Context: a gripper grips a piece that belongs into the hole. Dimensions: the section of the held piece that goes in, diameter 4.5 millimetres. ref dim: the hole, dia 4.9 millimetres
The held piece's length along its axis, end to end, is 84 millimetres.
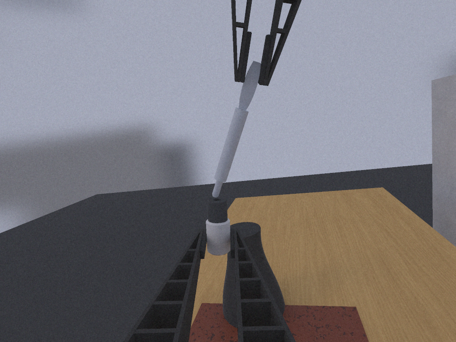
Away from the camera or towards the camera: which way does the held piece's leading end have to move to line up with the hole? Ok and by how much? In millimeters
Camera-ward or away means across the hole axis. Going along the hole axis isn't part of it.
Can't tell exactly from this view: somewhere between 7.0 mm towards and 3.0 mm away. I'd look again from closer, or from another side.
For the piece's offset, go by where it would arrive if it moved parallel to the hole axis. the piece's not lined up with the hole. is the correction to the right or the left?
to the right
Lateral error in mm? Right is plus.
-1.3 mm
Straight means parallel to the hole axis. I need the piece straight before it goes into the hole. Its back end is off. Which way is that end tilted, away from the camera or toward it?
Toward the camera.
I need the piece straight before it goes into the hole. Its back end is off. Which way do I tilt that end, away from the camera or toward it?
Away from the camera.
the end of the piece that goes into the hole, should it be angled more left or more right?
right
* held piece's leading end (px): (214, 196)
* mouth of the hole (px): (217, 199)
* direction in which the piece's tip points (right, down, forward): [-0.29, 0.91, 0.31]
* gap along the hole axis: 1.9 mm
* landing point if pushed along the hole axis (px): (215, 199)
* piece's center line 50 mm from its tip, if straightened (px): (211, 118)
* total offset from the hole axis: 2.3 mm
